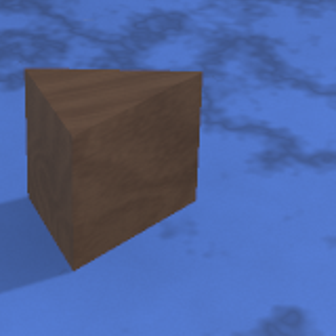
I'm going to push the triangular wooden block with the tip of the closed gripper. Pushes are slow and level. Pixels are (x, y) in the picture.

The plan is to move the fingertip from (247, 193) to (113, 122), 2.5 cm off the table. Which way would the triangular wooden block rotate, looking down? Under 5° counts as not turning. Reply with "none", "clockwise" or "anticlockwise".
anticlockwise

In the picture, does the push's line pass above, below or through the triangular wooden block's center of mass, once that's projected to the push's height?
Above it

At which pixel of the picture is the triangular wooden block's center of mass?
(100, 158)

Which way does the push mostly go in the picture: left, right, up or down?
left
